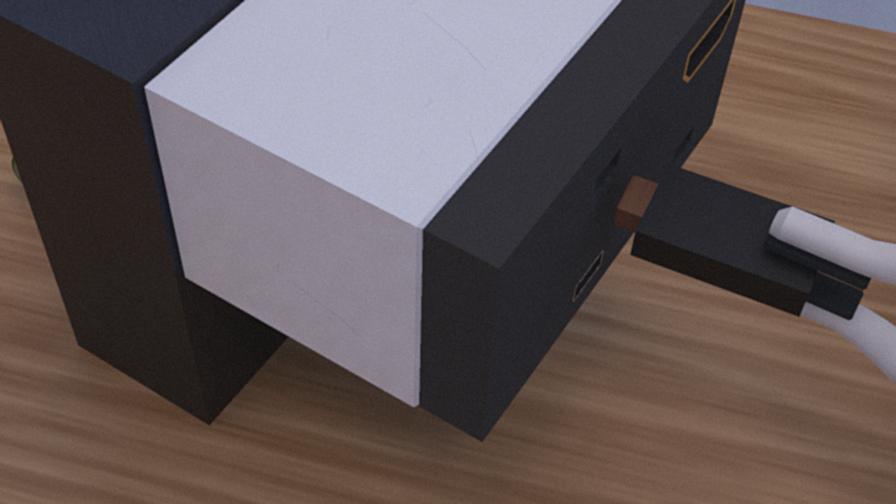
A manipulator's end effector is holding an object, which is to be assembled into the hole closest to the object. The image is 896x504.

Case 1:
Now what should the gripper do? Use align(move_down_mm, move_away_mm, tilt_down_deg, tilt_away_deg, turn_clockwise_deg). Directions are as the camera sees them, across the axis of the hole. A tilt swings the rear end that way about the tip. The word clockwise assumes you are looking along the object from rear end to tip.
align(-3.4, -6.9, 6, -5, 0)
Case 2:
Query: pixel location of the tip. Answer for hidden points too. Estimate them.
[623, 199]
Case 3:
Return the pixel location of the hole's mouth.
[607, 173]
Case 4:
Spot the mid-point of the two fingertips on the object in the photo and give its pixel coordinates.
[764, 248]
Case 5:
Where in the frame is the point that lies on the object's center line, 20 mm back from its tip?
[718, 233]
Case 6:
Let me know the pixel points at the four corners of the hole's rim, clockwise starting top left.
[621, 147], [617, 166], [593, 198], [596, 179]
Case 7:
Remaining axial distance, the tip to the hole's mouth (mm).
4 mm
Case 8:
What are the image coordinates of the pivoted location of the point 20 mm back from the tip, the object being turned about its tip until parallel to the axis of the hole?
[713, 242]
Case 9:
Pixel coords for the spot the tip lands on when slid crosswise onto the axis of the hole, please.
[623, 180]
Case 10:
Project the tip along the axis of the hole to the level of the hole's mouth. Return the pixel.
[607, 191]
